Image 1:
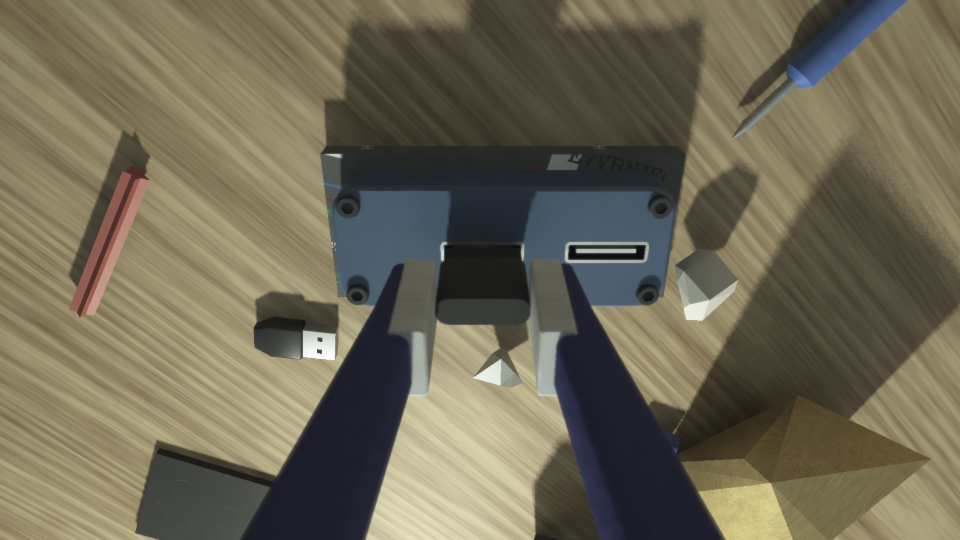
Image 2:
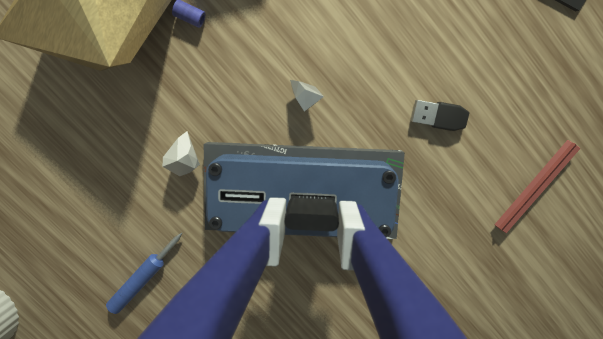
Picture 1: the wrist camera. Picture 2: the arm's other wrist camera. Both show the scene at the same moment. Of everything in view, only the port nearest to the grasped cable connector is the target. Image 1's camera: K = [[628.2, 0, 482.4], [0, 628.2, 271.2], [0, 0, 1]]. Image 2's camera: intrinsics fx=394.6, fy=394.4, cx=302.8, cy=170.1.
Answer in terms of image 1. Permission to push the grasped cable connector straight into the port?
Yes. It's lined up and straight, so push it straight in.
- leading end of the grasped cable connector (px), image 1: (482, 254)
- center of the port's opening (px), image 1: (482, 252)
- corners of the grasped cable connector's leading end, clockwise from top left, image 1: (445, 247), (520, 247), (520, 260), (445, 260)
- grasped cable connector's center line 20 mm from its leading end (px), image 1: (482, 286)
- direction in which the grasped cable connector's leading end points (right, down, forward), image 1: [0.00, -0.47, 0.88]
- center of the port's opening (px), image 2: (312, 199)
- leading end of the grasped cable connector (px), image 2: (312, 200)
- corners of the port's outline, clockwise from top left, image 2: (290, 194), (335, 196), (334, 205), (290, 203)
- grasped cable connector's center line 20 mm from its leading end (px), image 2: (311, 212)
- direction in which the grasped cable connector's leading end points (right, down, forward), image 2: [0.03, -0.22, 0.98]
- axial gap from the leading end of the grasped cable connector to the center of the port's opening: 1.2 mm
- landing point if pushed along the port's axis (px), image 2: (312, 199)
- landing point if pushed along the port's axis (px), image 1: (482, 252)
